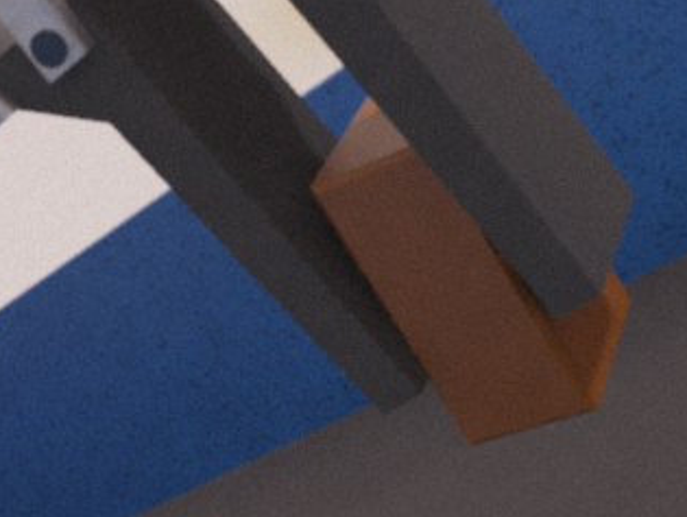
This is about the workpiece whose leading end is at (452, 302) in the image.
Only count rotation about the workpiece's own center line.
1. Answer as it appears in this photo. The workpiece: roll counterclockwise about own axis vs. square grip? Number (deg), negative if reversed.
-11
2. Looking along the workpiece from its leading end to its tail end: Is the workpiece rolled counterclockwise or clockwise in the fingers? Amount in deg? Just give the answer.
Clockwise, 11°
